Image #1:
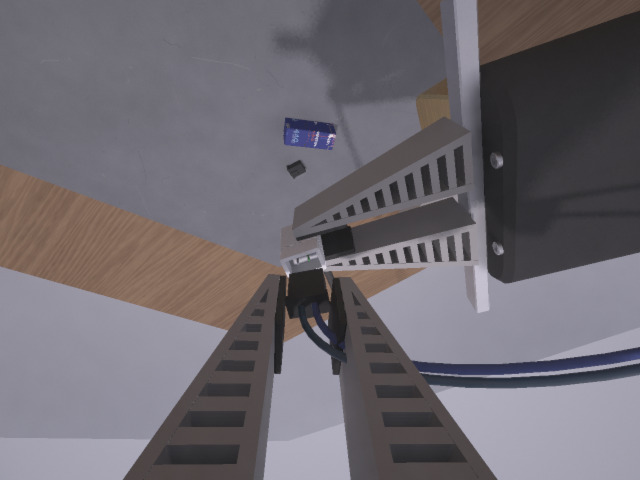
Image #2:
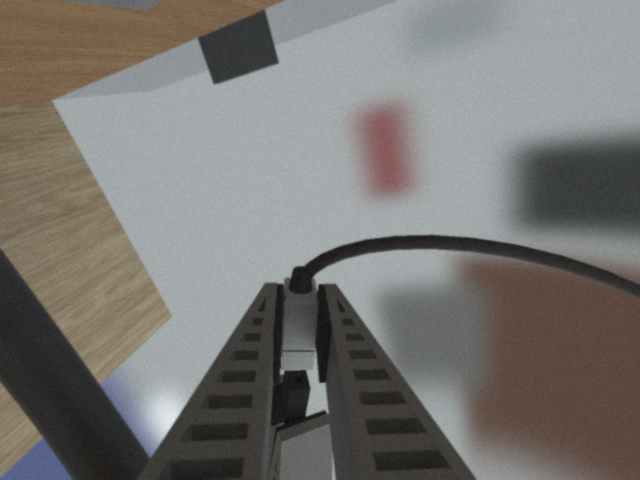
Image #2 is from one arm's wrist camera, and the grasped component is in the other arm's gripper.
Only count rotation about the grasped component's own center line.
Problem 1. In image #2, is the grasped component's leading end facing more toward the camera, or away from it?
Toward

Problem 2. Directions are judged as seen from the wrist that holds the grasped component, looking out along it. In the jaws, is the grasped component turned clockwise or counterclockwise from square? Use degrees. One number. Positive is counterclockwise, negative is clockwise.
15

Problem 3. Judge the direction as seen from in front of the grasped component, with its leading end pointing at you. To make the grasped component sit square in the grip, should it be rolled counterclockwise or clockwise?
Counterclockwise

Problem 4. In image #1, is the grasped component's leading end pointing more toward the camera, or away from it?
Away
